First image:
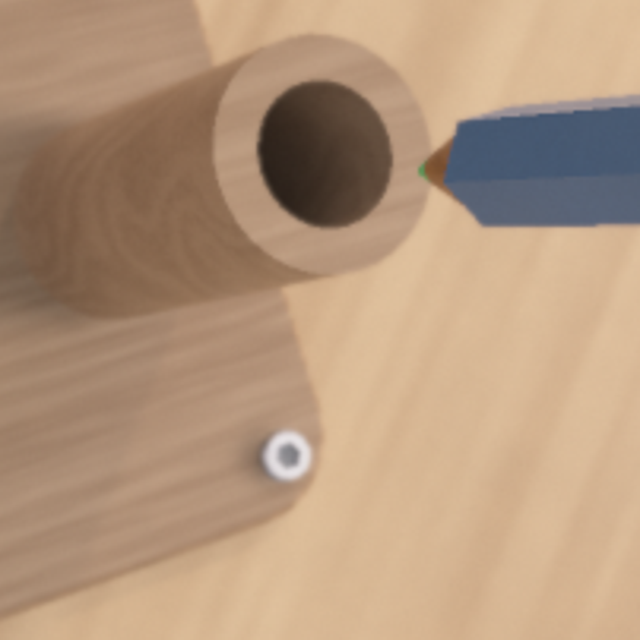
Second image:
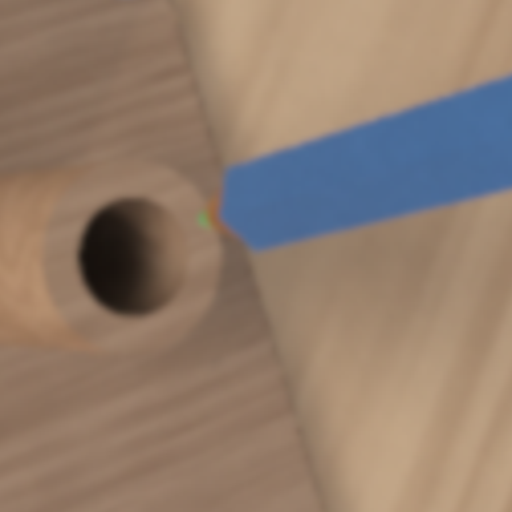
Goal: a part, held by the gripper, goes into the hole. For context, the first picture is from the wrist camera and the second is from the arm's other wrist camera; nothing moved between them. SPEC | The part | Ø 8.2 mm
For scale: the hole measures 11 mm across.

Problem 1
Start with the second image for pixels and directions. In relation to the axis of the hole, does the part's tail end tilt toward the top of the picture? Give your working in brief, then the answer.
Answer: Leading end at (203, 219)
30 mm back along its center line: (393, 165)
If it were straight, that would be at (396, 207)
The difference has a component of 42.9 px toward the top of the picture
At about 13.83 px/mm, that's 42.9 / 13.83 = 3.1 mm
Its tail end leans asin(3.1 / 30) = 6° that way, so its leading end points toward the bottom of the picture
Final answer: yes
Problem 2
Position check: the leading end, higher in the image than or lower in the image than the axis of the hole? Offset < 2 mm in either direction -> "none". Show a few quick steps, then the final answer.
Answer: Leading end at (203, 219), hole at (133, 256)
Gap along the axis ≈ 14.6 mm
Pushed straight in, it lands at (130, 223)
Its miss has a component of 33.6 px toward the top of the picture
Scale that way ≈ 10.93 px/mm
Offset = 33.6 / 10.93 = 3.1 mm
Final answer: higher
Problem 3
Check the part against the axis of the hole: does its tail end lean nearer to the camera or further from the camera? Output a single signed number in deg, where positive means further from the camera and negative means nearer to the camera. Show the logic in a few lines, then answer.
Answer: Leading end at (203, 219)
30 mm back along its center line: (393, 165)
If it were straight, that would be at (396, 207)
The difference has a component of 0.0 px nearer to the camera
At about 11.72 px/mm, that's 0.0 / 11.72 = 0.0 mm
Its tail end leans asin(0.0 / 30) = 0° that way
Final answer: 0
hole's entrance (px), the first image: (325, 154)
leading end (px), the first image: (423, 170)
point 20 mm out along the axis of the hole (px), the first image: (456, 114)
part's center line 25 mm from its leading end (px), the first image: (618, 160)
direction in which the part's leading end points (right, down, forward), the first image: [-0.52, -0.08, 0.85]
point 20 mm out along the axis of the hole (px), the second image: (238, 254)
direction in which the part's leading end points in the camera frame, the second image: [-0.52, 0.13, 0.85]
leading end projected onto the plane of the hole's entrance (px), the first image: (330, 196)
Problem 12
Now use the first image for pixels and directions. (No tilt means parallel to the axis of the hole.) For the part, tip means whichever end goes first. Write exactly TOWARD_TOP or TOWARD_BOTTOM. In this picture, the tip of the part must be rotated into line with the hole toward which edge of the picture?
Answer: TOWARD_BOTTOM
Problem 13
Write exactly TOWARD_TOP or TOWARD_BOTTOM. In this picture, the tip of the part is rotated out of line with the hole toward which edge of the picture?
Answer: TOWARD_TOP
